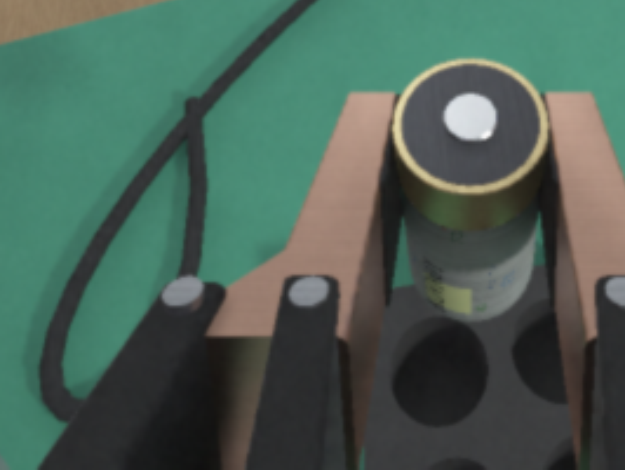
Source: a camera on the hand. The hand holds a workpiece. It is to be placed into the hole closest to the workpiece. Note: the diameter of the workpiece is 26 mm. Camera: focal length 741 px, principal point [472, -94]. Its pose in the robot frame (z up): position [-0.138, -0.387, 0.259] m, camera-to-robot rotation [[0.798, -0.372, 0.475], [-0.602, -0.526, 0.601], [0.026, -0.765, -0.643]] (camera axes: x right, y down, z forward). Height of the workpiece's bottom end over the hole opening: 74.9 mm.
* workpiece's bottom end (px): [470, 255]
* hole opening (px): [439, 368]
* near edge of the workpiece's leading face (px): [470, 322]
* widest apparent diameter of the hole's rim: 111 px
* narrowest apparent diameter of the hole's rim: 99 px
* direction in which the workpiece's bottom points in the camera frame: [0.00, 0.76, 0.65]
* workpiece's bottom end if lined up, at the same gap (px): [438, 241]
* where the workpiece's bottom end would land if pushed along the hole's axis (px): [464, 381]
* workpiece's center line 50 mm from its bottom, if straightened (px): [478, 118]

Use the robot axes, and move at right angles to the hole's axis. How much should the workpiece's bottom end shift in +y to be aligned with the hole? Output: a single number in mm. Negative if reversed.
6.6

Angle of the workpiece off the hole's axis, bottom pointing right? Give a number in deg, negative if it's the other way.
1

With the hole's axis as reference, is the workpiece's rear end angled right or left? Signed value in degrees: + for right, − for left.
-1

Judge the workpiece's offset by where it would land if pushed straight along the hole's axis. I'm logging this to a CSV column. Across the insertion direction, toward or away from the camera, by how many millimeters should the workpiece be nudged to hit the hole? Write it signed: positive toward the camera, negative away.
-2.9

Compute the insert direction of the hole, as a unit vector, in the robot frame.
[0.00, 0.00, -1.00]

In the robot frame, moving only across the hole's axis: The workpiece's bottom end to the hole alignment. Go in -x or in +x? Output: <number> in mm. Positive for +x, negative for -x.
-3.8

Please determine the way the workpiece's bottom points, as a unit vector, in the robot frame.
[0.03, -0.01, -1.00]

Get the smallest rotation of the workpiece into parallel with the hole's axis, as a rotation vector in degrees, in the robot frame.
[1, 1, 0]
